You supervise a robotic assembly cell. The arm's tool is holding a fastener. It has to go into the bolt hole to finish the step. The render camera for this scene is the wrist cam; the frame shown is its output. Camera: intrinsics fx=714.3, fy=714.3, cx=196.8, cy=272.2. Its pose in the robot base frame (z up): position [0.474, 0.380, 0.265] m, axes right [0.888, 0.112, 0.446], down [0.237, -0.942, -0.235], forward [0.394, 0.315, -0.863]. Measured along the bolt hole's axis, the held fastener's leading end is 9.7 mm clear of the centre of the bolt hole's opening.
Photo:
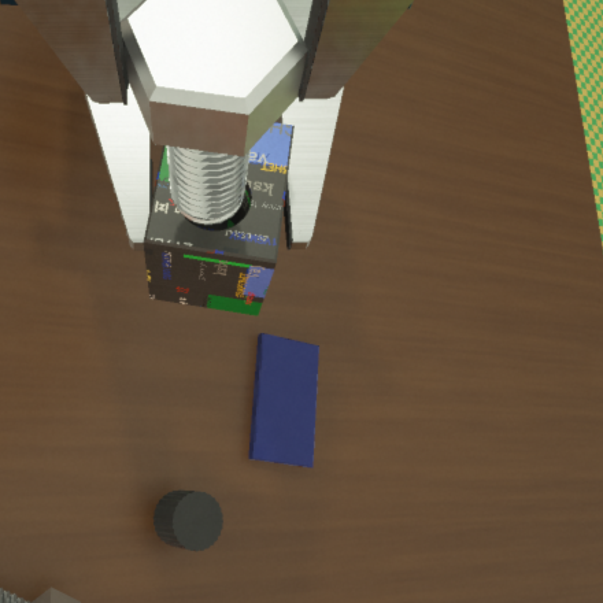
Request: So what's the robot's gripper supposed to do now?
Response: Move the fastener 1.6 mm right and 4.1 mm away from the camera. Then guide it straight in.
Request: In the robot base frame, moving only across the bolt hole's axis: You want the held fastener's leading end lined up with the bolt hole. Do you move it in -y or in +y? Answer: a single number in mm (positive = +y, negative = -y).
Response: 4.1
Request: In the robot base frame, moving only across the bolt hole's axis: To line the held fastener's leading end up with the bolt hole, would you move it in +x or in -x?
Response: +x
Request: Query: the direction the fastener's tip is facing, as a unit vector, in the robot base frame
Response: [0.45, -0.04, -0.89]
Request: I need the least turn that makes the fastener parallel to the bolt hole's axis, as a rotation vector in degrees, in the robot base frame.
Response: [0, 1, 0]
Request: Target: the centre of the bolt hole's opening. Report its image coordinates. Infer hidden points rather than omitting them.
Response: [214, 196]
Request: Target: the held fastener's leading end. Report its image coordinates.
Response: [207, 192]
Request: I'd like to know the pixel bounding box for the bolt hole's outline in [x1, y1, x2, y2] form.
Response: [176, 163, 251, 230]
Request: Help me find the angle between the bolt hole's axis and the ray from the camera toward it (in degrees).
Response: 27.1 degrees
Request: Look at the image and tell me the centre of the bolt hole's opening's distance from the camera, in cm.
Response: 16.4 cm
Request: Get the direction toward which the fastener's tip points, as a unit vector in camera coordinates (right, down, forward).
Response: [0.00, 0.36, 0.93]
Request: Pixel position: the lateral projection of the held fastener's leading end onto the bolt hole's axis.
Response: [216, 175]
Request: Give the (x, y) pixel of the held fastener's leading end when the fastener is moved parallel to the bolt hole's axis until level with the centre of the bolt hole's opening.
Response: [205, 212]
